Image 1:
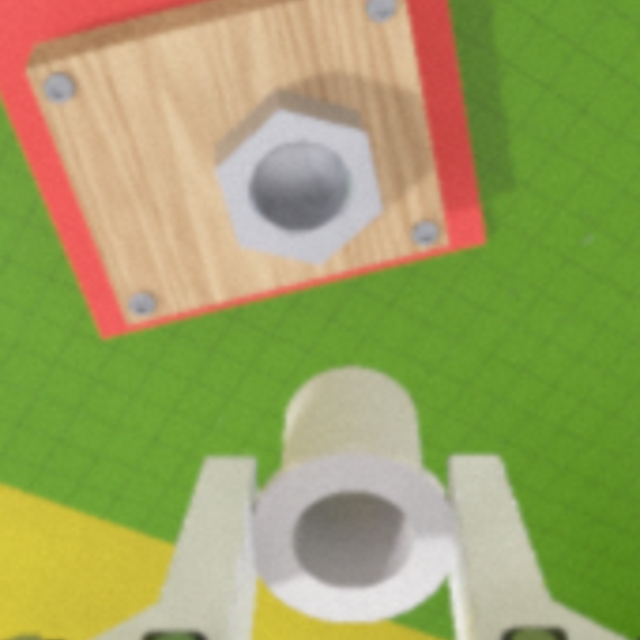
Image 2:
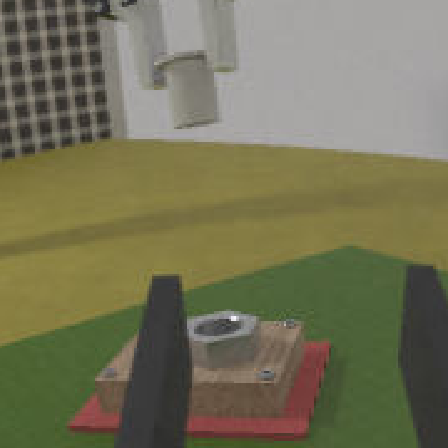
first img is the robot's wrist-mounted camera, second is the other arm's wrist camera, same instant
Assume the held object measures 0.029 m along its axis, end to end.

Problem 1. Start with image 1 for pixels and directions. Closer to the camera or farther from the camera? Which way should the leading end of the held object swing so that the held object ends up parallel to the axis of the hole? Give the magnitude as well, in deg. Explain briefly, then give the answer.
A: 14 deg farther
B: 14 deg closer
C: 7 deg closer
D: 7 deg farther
If it were straight, the held object would be seen about 38° from end-on
It's seen about 31° from end-on
Its tail end leans 38 - 31 = 7° closer to the camera, so its leading end points farther from the camera
Answer: C

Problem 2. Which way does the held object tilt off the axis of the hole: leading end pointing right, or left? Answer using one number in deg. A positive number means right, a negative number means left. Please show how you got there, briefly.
Leading end at (351, 425)
20 mm back along its center line: (352, 501)
If it were straight, that would be at (369, 512)
The difference has a component of 14.7 px left
At about 7.26 px/mm, that's 14.7 / 7.26 = 2.0 mm
Its tail end leans asin(2.0 / 20) = 6° that way, so its leading end points right
Answer: 6

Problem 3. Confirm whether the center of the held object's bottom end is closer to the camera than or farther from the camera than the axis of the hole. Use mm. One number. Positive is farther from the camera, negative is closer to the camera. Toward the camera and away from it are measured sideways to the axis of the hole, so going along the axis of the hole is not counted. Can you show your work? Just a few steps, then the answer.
Image 1: leading end at (351, 425), hole at (301, 190)
Image 2: leading end at (197, 124), hole at (217, 325)
Let g be the gap along the axis, d the offset away from image 1's camera, and s the offset to the right in image 1
s ≈ 0.3 mm
In image 1 it looks 36.3 mm out along the axis: 0.43 g + 0.9 d = 36.3
In image 2 it looks 84.2 mm out along the axis: 0.93 g - 0.34 d - 0.13 s = 84.2
Solving: g = 89.7 mm, d = -2.5 mm
Answer: -2.5
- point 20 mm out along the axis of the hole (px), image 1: (309, 232)
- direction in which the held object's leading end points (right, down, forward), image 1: [-0.01, -0.47, 0.88]
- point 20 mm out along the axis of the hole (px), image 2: (212, 283)
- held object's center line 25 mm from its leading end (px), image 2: (188, 67)
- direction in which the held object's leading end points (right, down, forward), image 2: [0.15, 0.96, 0.25]
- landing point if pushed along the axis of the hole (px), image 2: (220, 323)
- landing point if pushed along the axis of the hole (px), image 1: (300, 180)
